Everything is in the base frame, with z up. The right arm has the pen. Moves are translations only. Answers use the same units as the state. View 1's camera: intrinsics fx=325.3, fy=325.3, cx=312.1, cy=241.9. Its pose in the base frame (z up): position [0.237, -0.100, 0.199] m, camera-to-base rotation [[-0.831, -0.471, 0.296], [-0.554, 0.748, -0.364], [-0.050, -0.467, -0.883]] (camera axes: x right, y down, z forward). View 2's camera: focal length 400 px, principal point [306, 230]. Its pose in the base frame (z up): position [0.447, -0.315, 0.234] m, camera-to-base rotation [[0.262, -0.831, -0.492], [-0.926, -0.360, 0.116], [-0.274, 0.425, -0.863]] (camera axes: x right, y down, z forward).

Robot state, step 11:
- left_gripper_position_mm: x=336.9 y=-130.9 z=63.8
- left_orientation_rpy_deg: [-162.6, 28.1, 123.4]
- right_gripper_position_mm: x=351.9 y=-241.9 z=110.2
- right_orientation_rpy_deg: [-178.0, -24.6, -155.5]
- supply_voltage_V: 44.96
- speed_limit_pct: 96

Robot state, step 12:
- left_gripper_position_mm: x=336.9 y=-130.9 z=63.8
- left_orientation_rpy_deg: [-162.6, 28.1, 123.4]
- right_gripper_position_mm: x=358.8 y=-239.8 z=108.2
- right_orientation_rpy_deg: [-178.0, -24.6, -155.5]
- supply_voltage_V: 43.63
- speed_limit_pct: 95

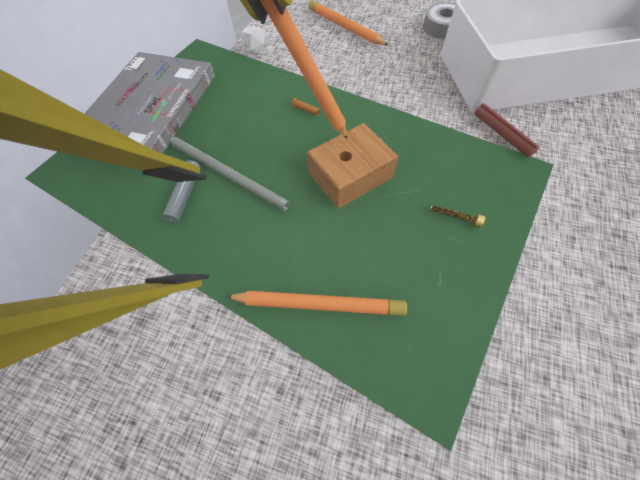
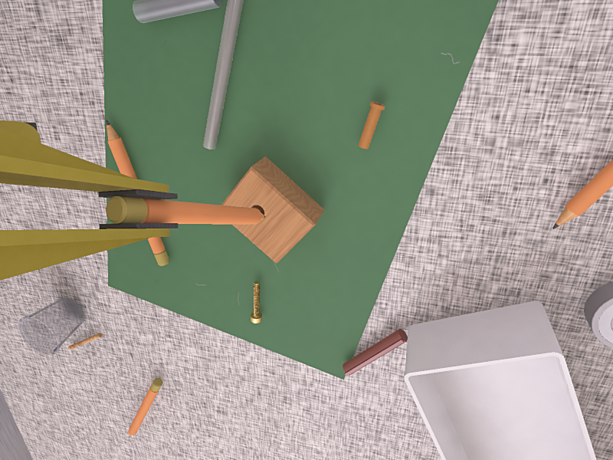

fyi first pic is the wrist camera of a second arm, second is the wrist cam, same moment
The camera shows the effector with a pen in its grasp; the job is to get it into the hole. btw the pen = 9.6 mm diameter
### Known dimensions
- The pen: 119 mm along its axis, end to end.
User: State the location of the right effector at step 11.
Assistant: x=351.9 y=-241.9 z=110.2

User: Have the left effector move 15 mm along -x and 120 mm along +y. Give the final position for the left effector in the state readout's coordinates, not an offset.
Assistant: x=321.9 y=-10.9 z=63.8

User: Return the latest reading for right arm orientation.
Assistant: [-178.0, -24.6, -155.5]

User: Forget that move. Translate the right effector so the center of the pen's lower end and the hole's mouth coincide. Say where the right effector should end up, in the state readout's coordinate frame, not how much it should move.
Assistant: x=354.6 y=-231.7 z=98.9
